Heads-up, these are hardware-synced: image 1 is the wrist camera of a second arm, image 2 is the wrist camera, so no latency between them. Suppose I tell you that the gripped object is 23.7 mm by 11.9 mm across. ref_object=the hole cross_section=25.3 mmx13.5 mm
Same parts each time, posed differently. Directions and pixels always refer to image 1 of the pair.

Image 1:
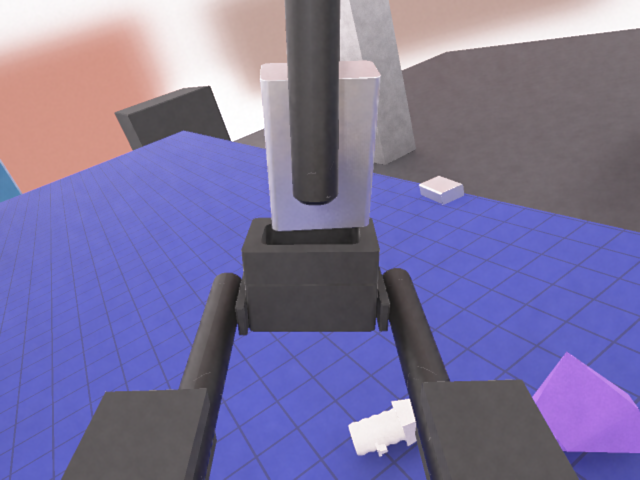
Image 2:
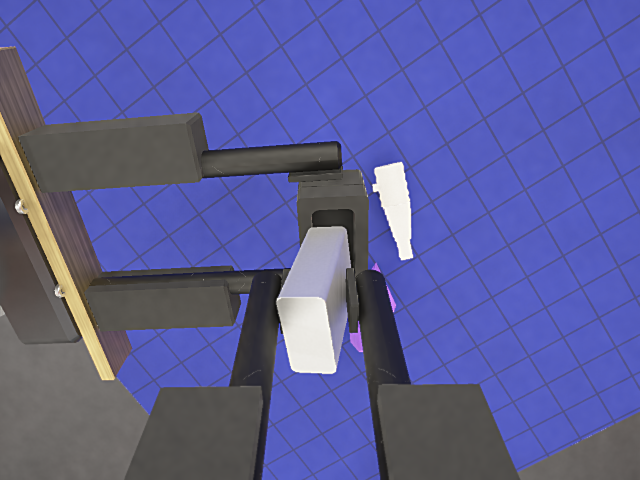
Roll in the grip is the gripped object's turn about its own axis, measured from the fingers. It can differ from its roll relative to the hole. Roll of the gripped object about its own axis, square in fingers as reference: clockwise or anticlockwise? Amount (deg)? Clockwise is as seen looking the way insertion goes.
7.4° anticlockwise

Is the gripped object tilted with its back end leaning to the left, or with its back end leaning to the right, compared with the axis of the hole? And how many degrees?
0.4° right
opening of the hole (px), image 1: (311, 233)
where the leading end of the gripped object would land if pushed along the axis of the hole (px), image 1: (319, 234)
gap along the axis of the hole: 5.4 mm

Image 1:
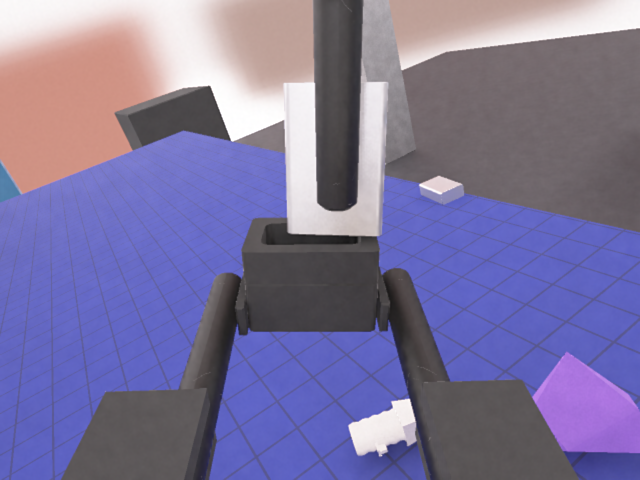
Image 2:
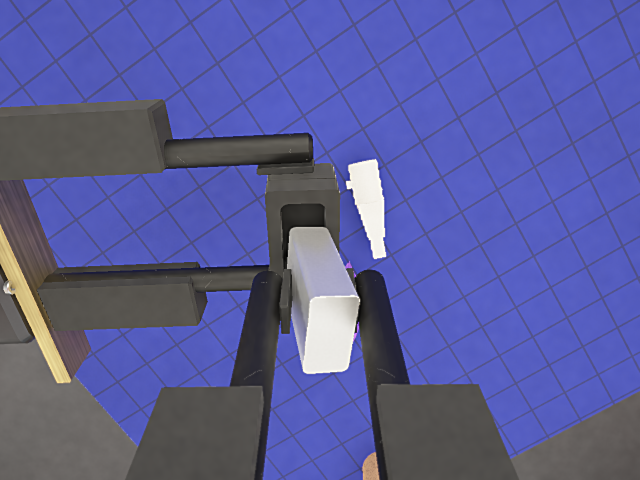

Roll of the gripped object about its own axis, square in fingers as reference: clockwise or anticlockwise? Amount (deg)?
6.1° clockwise

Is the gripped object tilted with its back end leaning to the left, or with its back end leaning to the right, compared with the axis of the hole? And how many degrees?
0.5° right
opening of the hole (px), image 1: (311, 233)
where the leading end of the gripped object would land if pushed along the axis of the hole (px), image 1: (335, 232)
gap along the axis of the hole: 1.0 mm

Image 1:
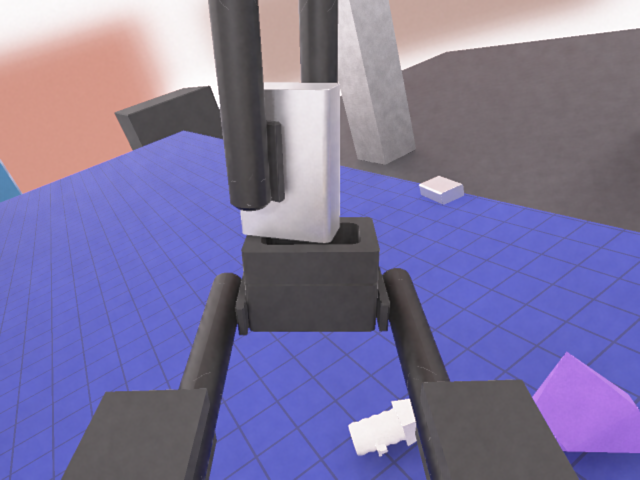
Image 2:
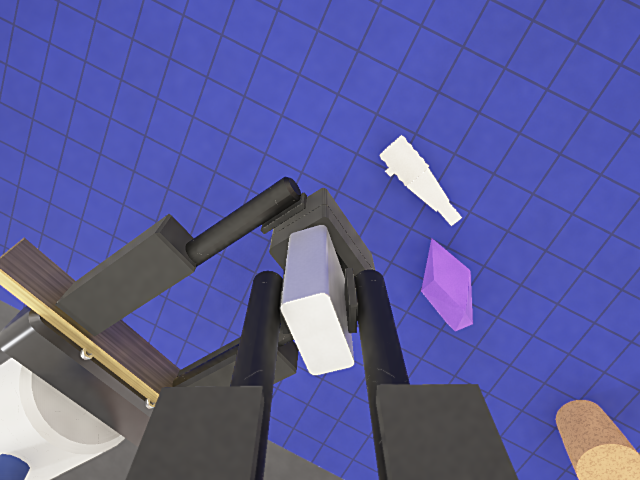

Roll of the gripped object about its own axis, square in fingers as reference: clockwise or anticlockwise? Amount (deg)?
17.5° anticlockwise

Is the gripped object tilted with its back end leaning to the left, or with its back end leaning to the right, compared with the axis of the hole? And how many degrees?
0.4° left
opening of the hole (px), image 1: (311, 233)
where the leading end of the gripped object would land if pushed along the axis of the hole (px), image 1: (291, 232)
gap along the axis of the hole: 0.9 mm

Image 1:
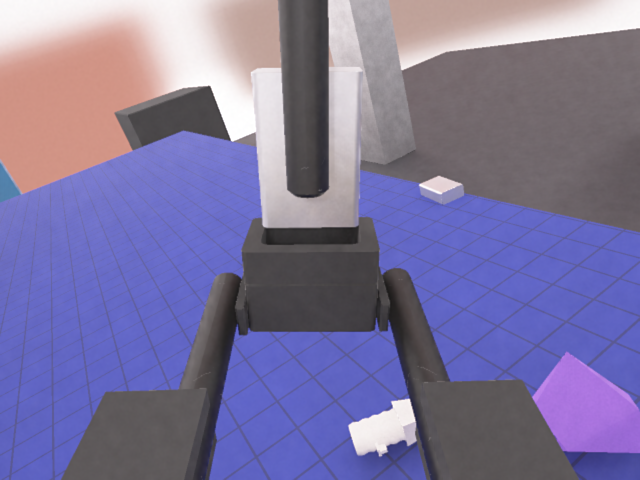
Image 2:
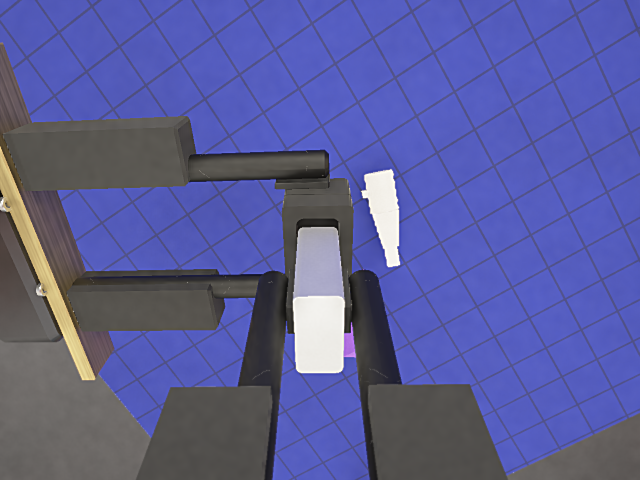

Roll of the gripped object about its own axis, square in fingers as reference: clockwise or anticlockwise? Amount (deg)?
0.0°

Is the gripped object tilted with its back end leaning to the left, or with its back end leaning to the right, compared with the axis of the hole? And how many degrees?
0.0°
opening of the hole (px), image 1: (311, 233)
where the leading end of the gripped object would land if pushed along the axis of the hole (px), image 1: (311, 233)
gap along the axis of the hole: 4.2 mm
